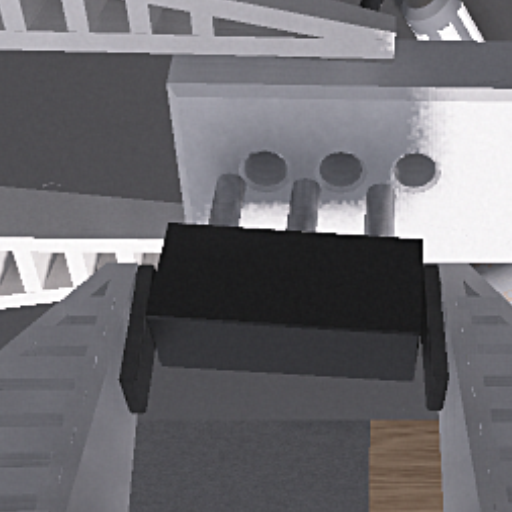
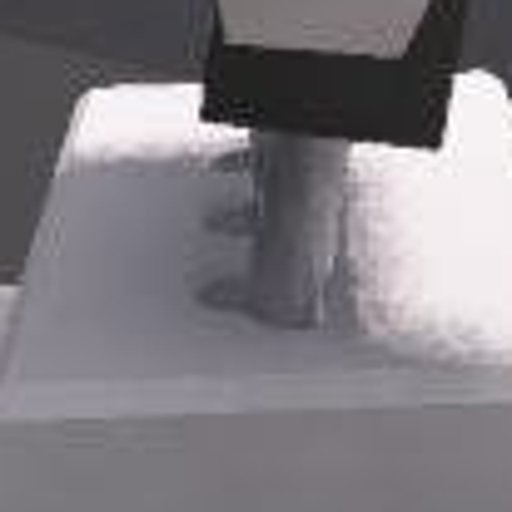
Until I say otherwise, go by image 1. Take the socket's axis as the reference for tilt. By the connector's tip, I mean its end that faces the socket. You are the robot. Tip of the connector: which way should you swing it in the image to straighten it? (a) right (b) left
b

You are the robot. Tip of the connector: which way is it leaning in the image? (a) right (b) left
a

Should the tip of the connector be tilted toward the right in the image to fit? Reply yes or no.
no

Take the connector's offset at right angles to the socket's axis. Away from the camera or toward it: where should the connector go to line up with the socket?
Toward it

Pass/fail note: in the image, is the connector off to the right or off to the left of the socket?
Off to the left

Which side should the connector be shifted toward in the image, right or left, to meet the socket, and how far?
Right, 5 mm

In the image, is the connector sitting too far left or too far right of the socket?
Left

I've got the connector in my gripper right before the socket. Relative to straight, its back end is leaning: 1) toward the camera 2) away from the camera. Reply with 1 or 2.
2

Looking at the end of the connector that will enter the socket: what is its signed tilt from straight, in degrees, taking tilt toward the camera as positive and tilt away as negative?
10°

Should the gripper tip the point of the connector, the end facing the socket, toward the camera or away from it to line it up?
Away from it
